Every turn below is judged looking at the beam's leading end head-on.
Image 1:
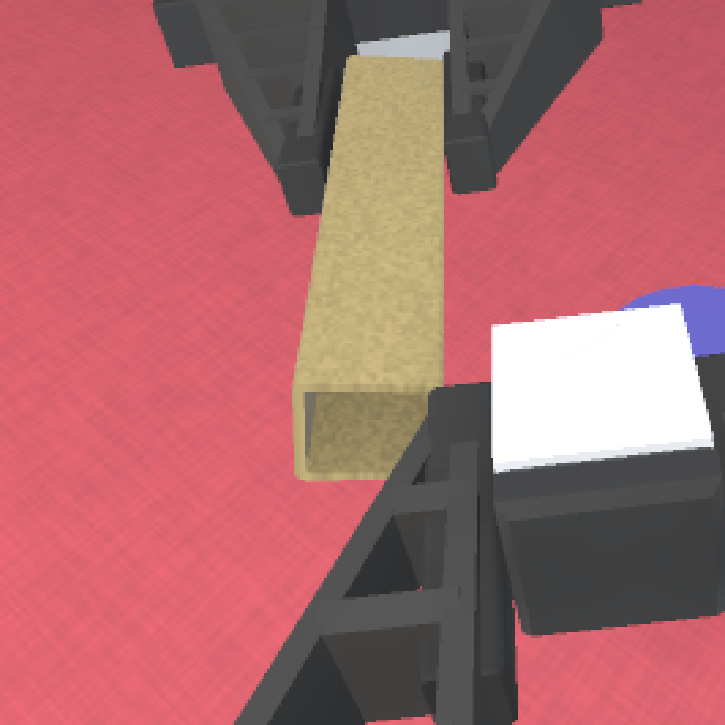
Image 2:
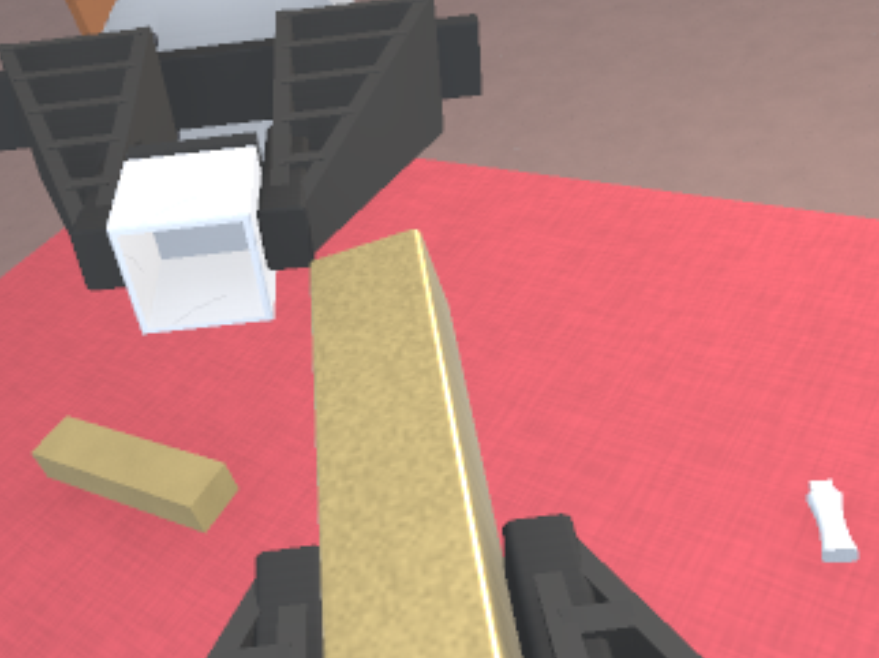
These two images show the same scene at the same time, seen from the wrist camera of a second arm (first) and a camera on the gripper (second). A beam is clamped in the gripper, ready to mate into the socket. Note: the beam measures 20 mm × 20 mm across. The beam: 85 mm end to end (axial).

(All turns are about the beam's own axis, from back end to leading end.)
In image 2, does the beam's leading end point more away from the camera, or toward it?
Away

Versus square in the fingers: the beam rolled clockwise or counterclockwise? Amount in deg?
Clockwise, 13 degrees
